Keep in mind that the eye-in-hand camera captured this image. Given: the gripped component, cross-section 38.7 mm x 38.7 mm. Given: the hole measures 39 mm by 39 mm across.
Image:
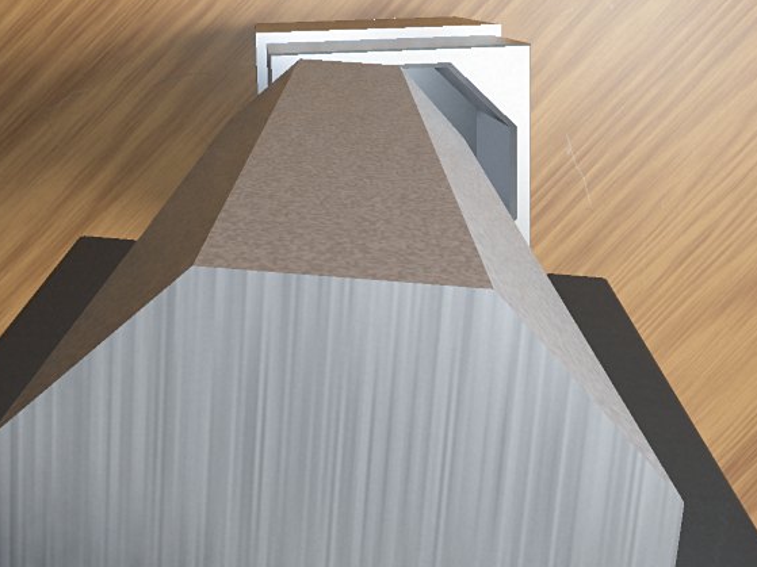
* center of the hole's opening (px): (405, 179)
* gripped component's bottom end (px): (341, 177)
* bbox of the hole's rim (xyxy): [293, 68, 512, 287]
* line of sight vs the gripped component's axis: 18°
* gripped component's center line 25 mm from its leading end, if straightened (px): (366, 231)
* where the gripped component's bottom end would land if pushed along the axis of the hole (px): (336, 166)
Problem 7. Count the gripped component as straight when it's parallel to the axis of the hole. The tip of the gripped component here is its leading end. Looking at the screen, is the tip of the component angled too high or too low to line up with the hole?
Too high
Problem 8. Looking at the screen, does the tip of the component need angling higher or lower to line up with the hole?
Lower
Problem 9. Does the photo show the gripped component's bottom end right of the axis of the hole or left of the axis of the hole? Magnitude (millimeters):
12.2 mm left
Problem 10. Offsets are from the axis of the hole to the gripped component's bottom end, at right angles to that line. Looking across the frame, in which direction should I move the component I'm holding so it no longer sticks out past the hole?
To the right.
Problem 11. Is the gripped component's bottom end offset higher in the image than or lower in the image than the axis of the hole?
higher
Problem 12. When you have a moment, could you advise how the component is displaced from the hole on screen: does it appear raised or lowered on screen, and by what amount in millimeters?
Raised, 2.6 mm
